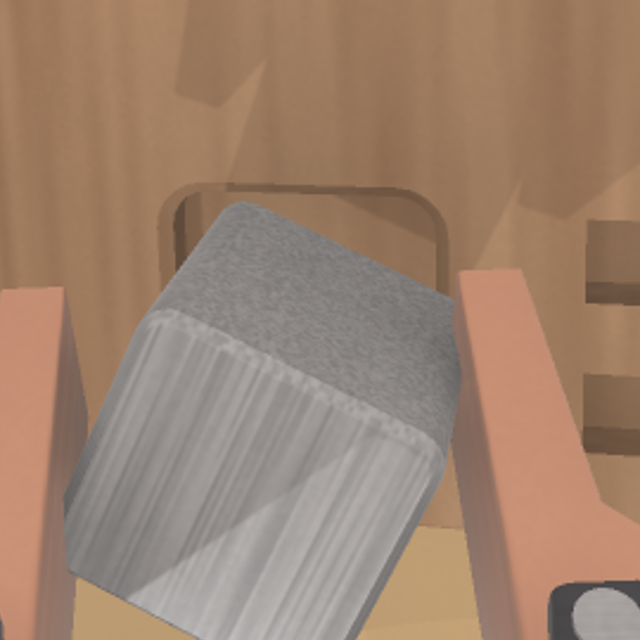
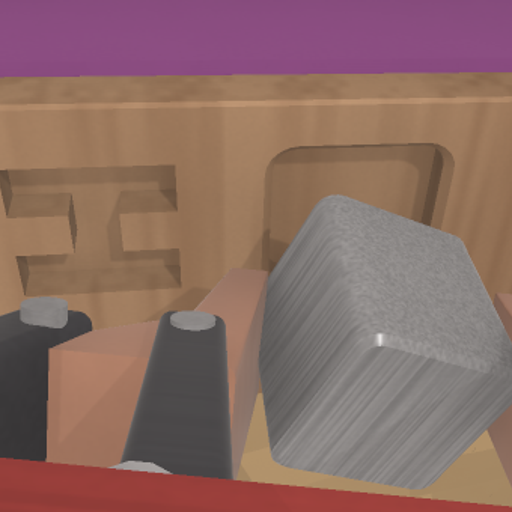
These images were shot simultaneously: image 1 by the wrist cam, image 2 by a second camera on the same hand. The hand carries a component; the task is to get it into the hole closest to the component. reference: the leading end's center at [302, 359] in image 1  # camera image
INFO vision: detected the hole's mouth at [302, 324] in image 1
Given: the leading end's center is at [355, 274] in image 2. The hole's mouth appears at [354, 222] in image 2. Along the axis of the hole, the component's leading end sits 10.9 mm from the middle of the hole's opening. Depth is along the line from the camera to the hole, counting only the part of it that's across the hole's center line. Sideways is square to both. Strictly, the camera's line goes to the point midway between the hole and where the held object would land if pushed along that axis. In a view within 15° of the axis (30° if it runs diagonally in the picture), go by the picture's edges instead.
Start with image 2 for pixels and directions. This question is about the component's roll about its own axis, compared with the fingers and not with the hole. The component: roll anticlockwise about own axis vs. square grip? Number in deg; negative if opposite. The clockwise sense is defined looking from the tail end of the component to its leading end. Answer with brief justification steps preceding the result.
Across its leading end, its midline runs from [287, 252] to [417, 293]
Square in the fingers, that would run from [278, 278] to [429, 269]
So it's rolled about 25° clockwise
Final answer: -25

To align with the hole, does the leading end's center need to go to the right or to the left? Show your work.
Leading end at [355, 274], hole at [354, 222]
Gap along the axis ≈ 10.9 mm
Pushed straight in, it lands at [342, 228]
Its miss has a component of 14.0 px to the left
Scale that way ≈ 6.19 px/mm
Offset = 14.0 / 6.19 = 2.3 mm
Final answer: Right

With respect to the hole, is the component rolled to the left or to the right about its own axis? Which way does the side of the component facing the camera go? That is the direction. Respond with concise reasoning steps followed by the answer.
Across its leading end, its midline runs from [287, 252] to [417, 293]
Matched to the hole, that would run from [278, 278] to [429, 269]
So it's rolled about 25° to the right
Final answer: Right
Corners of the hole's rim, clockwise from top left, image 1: [167, 193], [434, 202], [436, 453], [181, 435]
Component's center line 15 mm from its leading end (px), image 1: [269, 434]
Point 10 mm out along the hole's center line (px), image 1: [283, 365]
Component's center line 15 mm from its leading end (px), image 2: [378, 348]
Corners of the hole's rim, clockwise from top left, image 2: [274, 154], [450, 149], [422, 279], [268, 288]
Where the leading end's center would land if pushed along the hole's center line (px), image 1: [321, 314]

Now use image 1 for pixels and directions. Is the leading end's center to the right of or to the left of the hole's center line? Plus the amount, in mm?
Right, 1.4 mm

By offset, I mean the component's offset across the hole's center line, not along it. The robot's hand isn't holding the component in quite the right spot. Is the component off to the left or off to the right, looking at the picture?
It's off to the right.

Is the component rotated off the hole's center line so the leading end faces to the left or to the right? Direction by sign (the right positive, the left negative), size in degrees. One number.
0
